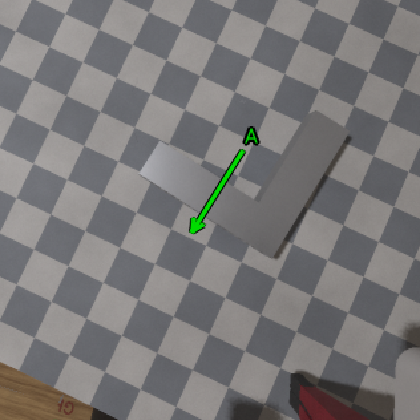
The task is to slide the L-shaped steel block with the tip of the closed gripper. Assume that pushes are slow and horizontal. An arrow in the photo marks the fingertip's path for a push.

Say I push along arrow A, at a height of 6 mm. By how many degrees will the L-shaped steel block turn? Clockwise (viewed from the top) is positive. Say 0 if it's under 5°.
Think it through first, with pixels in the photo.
The push goes from (242, 151) to (192, 231).
In the photo, it goes mostly down.
The center of mass is at (249, 185).
The push's line passes left of the center of mass.
Pushing down, left of the center of mass, turns it counterclockwise.
Answer: -26
